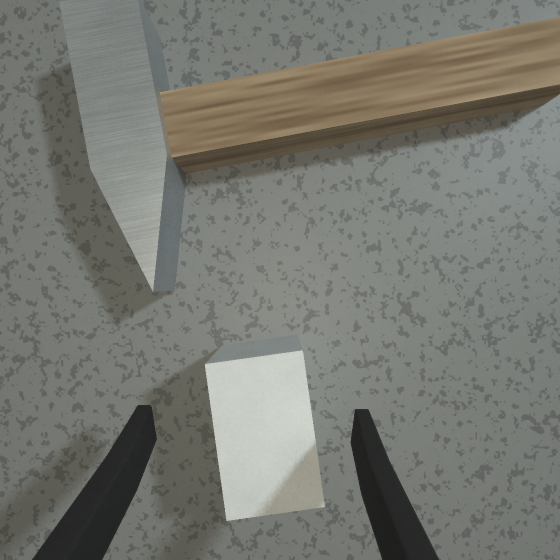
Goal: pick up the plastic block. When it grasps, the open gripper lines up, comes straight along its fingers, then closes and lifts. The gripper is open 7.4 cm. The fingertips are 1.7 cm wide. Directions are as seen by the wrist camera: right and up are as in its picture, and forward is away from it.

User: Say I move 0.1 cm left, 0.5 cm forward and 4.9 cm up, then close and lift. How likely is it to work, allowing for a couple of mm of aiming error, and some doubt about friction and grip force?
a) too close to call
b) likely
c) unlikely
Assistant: c

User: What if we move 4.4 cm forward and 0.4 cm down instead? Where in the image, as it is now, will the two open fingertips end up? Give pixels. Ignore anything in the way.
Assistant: (184, 396) and (335, 399)

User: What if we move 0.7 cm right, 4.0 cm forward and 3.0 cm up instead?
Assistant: (196, 328) and (350, 331)

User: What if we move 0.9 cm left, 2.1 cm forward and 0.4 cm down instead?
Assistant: (148, 414) and (321, 418)

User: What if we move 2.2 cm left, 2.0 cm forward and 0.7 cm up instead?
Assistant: (118, 388) and (292, 392)

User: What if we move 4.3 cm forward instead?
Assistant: (183, 389) and (335, 392)
